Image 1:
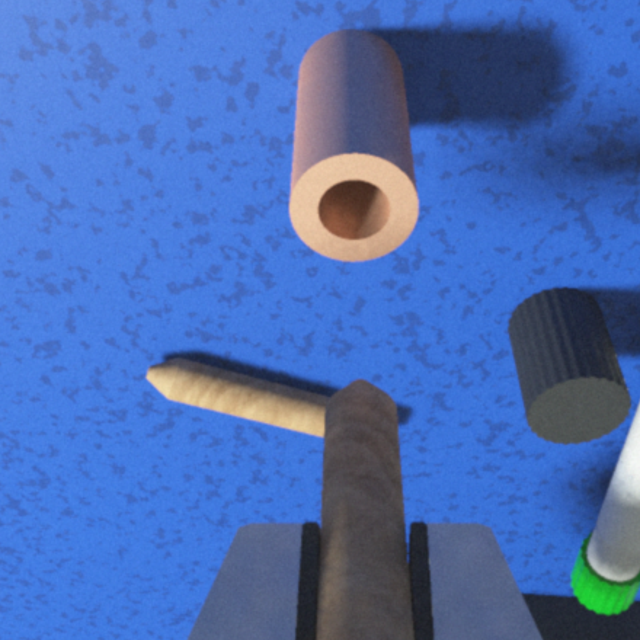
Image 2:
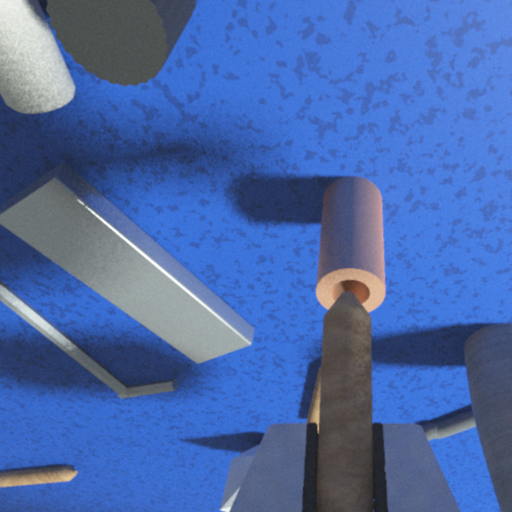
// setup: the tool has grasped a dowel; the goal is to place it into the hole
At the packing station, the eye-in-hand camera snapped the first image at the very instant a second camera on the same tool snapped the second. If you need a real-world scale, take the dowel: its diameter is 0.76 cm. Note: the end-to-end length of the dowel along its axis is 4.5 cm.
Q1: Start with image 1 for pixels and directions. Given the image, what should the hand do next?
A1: Tilt the dowel's rear end 9° to the far side, pivoting on its leading end. Move the dowel 0.014 m to the near side. Then slide it straight in.
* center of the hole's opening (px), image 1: (354, 210)
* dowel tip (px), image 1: (360, 386)
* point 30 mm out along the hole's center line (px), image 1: (359, 424)
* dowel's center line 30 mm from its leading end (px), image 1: (364, 619)
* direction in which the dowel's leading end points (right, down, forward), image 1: [-0.02, -0.60, 0.80]
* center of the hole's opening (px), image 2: (350, 293)
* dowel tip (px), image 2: (347, 294)
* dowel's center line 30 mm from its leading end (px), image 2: (344, 485)
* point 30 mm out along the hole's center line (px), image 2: (347, 429)
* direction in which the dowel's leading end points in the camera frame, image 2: [0.02, -0.88, 0.48]
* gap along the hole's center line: 0.013 m
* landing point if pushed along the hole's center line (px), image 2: (349, 240)
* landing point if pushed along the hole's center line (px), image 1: (358, 306)
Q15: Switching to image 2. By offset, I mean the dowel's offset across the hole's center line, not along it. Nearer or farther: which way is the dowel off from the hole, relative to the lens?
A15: Nearer
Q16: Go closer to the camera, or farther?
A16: Farther.
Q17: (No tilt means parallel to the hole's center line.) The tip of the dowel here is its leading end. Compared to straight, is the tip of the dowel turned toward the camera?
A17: Yes
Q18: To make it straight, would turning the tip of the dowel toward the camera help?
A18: No
